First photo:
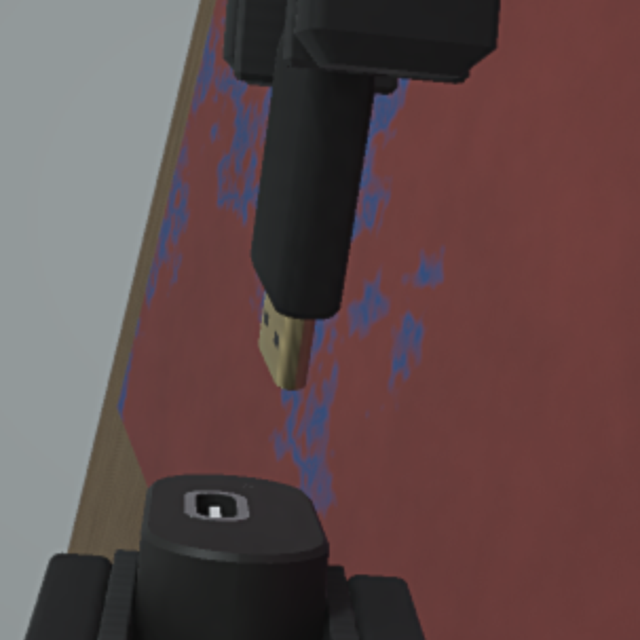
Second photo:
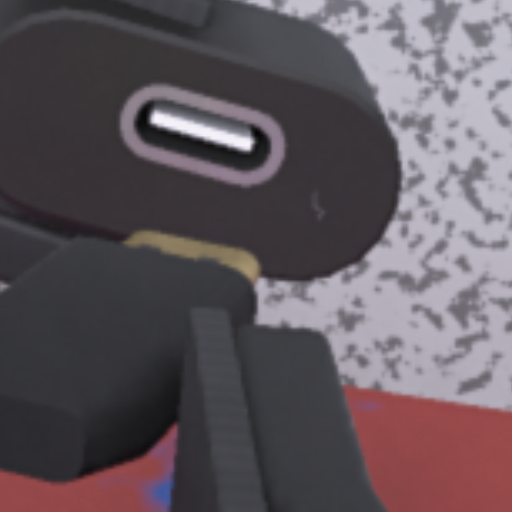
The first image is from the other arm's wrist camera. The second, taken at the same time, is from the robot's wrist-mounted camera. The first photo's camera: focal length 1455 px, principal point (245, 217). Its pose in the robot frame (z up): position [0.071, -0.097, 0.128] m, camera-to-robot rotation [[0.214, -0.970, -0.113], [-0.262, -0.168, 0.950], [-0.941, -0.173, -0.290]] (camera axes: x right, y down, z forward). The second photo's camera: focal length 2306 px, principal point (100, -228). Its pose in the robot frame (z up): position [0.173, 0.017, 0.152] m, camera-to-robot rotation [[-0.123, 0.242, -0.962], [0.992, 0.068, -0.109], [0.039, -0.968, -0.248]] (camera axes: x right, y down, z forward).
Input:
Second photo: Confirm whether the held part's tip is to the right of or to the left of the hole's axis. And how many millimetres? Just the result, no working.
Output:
left, 1.9 mm
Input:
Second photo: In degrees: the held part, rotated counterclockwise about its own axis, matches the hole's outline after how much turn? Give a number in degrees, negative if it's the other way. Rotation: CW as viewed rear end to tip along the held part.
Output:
-12
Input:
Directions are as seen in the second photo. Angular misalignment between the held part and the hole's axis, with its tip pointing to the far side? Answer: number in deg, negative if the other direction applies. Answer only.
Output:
8
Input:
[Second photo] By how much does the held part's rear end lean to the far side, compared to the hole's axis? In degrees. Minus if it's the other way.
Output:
-8
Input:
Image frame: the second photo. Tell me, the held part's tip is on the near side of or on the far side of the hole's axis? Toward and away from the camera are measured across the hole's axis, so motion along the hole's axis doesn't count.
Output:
far side
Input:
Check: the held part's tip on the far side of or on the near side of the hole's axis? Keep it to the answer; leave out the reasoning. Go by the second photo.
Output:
far side
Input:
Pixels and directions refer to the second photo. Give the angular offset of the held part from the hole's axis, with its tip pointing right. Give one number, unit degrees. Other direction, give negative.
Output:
20
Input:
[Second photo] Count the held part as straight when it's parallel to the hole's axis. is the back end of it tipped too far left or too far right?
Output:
left
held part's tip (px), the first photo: (281, 366)
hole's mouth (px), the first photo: (216, 505)
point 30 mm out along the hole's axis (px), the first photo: (245, 127)
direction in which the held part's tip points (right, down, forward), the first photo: [-0.12, 0.92, 0.37]
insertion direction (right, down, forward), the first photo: [-0.08, 1.00, 0.01]
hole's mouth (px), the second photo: (202, 135)
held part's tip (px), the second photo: (194, 259)
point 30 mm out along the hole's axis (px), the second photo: (238, 312)
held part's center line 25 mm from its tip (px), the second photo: (41, 394)
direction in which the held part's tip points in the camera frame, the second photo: [0.34, -0.07, 0.94]
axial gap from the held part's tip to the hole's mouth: 11.3 mm
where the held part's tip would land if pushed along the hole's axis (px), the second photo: (183, 196)
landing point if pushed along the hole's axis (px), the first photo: (270, 509)
